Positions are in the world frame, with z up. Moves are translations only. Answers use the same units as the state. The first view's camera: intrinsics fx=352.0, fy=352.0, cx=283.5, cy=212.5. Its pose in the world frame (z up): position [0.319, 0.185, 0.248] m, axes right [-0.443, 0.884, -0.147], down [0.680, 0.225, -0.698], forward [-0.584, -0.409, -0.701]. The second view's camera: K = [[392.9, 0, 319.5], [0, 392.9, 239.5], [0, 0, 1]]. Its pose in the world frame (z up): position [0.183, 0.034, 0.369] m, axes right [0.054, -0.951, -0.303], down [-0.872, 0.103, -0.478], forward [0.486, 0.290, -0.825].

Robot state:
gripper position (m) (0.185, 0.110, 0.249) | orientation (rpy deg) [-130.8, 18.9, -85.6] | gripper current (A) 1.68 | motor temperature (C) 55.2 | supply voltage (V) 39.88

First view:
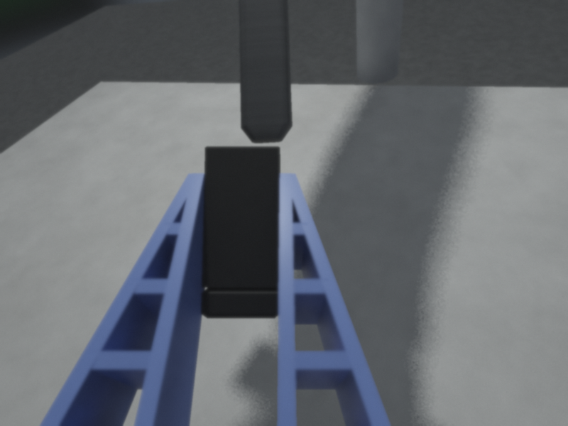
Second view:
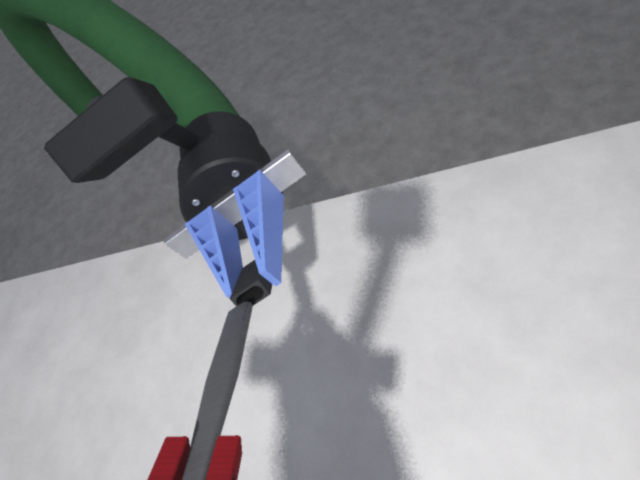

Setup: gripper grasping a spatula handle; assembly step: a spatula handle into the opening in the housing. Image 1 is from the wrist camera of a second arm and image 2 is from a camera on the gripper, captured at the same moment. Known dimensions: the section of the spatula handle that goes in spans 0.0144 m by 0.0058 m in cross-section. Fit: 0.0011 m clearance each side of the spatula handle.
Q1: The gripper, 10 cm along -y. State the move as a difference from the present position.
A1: (0.000, -0.100, 0.000)

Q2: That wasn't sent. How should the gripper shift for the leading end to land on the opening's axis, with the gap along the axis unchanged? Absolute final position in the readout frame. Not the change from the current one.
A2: (0.188, 0.105, 0.251)

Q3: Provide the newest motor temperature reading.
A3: 55.2 C
